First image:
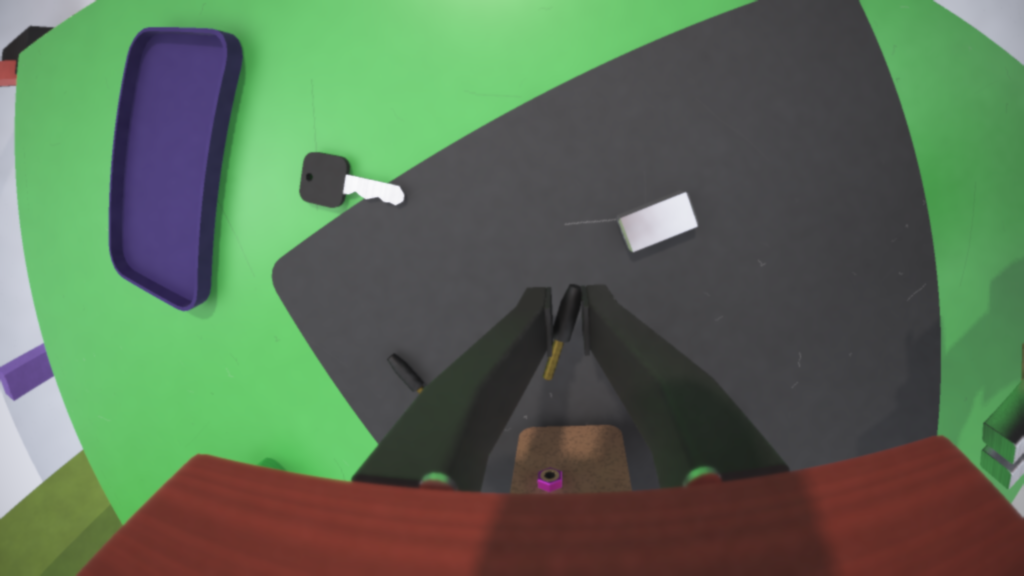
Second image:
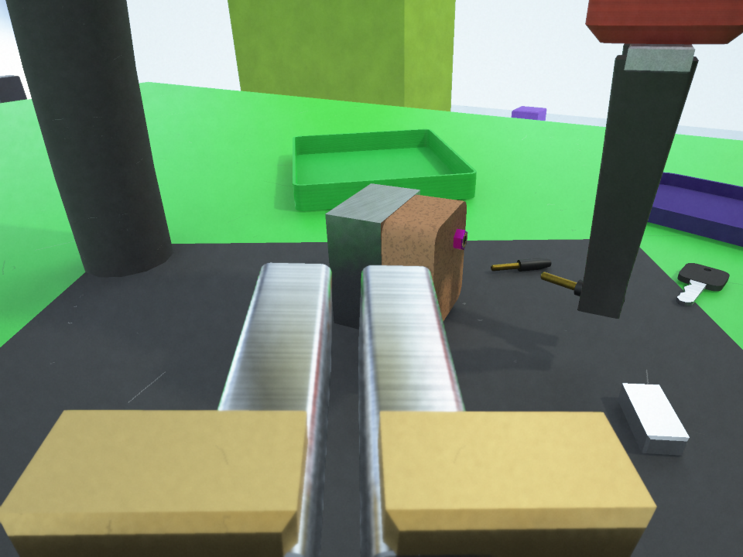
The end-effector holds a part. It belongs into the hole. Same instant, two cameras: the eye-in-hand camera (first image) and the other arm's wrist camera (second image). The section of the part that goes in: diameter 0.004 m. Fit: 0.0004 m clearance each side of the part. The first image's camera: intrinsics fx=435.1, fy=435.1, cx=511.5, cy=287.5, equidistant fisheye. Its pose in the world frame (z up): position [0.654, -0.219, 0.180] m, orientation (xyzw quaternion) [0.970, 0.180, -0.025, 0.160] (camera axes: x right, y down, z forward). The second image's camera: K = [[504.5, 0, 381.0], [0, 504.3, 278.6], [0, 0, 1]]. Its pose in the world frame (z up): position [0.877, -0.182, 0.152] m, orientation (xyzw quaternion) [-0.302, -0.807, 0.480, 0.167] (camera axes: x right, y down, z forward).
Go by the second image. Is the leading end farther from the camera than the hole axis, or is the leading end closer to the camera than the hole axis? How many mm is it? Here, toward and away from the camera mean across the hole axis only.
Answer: 5.3 mm farther
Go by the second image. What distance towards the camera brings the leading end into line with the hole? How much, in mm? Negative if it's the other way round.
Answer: 5.3
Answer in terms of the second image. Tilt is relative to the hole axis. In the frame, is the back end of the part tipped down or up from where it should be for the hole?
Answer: down
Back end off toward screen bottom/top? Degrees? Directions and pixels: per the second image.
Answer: Toward screen bottom, 8°
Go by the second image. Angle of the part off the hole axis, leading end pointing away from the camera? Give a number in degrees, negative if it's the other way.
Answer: 16
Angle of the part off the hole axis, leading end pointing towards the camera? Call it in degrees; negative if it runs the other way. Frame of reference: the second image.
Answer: -16
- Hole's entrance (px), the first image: x=549, y=475
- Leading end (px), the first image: x=547, y=378
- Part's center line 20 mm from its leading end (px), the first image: x=561, y=332
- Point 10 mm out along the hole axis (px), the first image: x=549, y=456
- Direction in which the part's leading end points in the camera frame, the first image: [-0.24, 0.92, 0.32]
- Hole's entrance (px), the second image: x=464, y=240
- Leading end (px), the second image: x=541, y=275
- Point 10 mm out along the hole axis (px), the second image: x=484, y=243
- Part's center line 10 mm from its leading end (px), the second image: x=561, y=281
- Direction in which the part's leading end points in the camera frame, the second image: [-0.73, -0.31, 0.61]
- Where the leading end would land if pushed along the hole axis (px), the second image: x=463, y=260
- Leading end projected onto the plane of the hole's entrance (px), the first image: x=550, y=457
